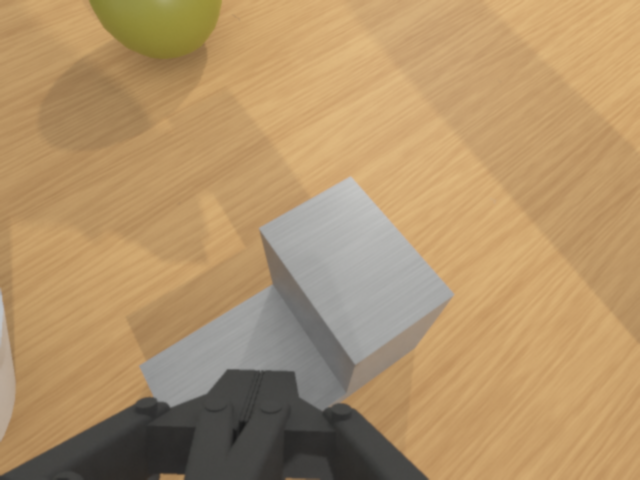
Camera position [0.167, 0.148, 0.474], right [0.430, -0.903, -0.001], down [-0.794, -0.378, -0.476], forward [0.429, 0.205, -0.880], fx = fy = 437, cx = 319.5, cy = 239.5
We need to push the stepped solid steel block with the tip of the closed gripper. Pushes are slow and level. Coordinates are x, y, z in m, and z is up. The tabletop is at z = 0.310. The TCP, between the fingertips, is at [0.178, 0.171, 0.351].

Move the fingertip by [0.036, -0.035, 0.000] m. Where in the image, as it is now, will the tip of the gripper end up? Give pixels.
[428, 326]

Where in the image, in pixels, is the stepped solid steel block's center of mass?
[317, 321]

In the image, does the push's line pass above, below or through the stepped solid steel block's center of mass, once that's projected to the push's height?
Below it

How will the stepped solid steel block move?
It slides, and turns counterclockwise by about 40° (seen from above).
